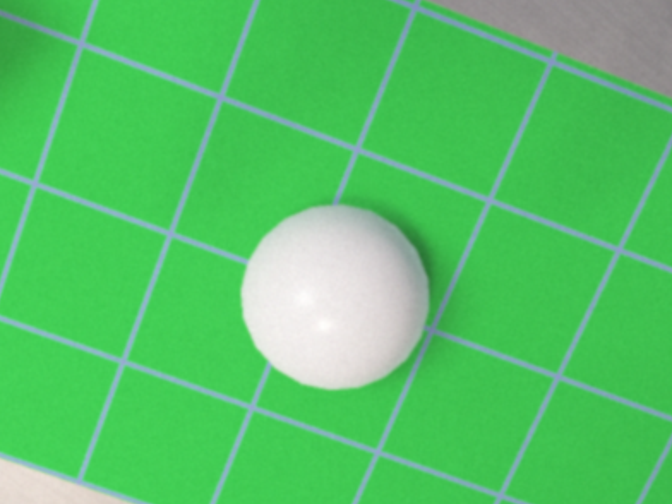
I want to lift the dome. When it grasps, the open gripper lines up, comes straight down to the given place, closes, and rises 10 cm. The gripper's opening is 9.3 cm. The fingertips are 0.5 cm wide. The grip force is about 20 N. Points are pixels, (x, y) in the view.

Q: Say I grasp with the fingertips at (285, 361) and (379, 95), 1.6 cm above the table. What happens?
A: A finger hits the dome on the way in.
